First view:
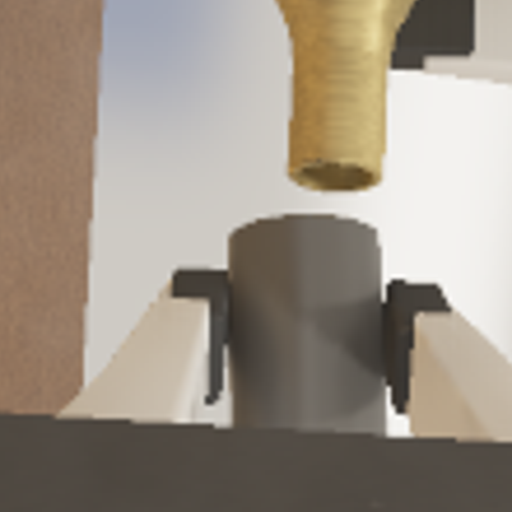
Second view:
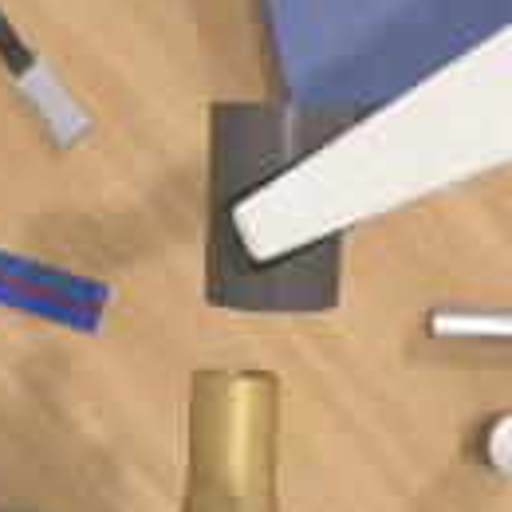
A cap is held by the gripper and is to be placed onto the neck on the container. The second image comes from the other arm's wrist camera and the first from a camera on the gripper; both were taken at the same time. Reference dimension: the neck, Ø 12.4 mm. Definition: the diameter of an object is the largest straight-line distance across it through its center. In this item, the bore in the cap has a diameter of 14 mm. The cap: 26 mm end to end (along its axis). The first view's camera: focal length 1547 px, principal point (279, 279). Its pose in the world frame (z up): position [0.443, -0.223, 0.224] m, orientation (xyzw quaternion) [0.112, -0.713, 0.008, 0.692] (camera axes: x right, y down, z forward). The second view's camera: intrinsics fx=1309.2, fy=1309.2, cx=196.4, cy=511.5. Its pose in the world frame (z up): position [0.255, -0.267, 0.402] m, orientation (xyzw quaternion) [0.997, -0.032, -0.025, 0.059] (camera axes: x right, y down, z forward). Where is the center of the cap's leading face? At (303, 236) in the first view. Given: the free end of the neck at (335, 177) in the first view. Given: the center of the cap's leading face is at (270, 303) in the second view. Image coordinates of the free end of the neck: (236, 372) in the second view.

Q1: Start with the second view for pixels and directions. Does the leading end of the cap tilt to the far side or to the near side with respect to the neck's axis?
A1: far side

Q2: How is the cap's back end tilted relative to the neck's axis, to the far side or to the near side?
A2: near side

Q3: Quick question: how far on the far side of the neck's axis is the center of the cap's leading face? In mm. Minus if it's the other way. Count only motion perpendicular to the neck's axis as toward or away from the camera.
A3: +4

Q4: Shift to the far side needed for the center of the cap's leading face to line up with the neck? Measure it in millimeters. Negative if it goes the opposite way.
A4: -4
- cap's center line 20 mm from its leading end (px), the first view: (307, 397)
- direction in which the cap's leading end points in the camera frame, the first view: [-0.02, -0.96, 0.27]
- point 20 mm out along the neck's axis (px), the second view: (242, 223)
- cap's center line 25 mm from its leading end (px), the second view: (279, 114)
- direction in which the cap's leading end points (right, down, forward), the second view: [-0.03, 0.96, 0.29]
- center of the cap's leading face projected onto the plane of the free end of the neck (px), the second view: (267, 370)
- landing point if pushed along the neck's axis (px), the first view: (307, 164)

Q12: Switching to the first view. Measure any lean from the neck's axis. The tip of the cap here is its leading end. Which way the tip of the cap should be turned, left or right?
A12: It should be turned to the right.

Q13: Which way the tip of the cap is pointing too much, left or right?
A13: It points too much to the left.
